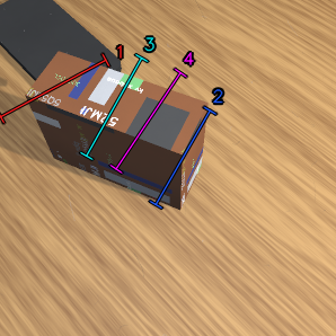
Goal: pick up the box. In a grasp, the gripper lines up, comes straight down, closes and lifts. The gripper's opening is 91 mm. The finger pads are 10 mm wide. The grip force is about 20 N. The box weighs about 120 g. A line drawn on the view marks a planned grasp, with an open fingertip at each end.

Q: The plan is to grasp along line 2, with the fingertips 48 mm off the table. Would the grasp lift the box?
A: Yes.
